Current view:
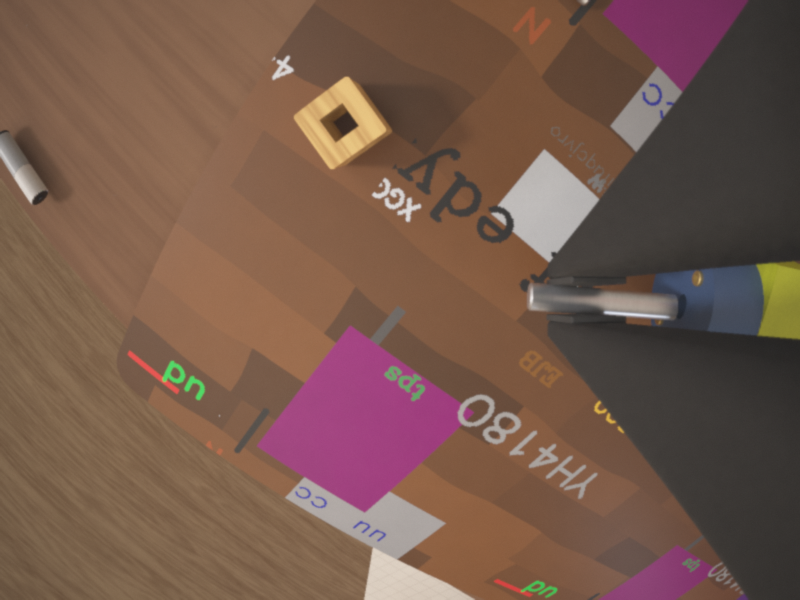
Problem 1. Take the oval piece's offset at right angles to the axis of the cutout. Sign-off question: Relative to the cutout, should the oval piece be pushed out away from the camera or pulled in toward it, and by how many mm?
Out away from the camera, 1.5 mm
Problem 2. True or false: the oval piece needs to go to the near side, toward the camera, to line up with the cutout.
False
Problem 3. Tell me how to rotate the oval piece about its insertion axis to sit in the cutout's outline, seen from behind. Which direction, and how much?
Clockwise, 20 degrees
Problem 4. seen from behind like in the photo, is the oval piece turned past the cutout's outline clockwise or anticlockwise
anticlockwise
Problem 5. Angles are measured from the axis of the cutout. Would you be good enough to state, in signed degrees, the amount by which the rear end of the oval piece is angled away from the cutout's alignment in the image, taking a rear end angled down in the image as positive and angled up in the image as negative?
+2°
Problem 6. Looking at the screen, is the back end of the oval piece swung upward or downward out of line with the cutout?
downward
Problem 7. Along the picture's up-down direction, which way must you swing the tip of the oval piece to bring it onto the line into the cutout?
Downward
